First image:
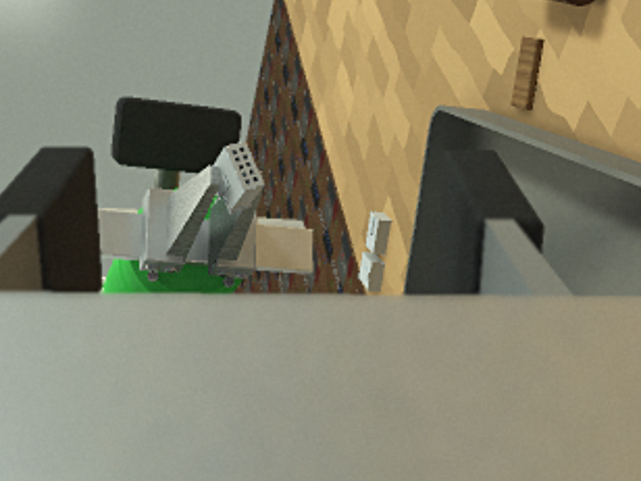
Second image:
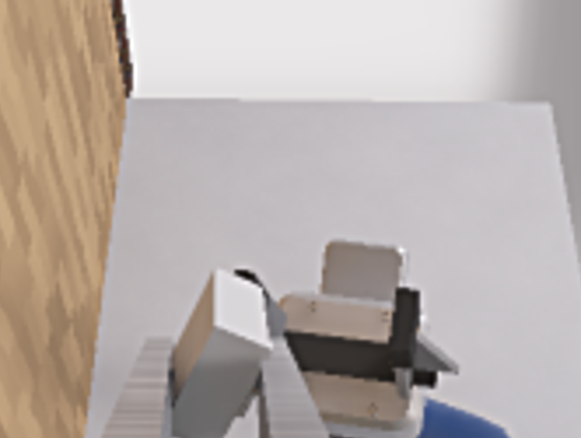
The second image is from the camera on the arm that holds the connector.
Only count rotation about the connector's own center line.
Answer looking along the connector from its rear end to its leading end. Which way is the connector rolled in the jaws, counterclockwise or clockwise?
clockwise
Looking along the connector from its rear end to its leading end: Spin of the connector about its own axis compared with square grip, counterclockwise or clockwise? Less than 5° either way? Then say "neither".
clockwise
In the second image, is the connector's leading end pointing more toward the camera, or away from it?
away
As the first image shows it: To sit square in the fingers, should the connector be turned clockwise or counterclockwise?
clockwise
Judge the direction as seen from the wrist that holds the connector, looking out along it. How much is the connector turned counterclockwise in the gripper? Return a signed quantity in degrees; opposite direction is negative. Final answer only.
-25
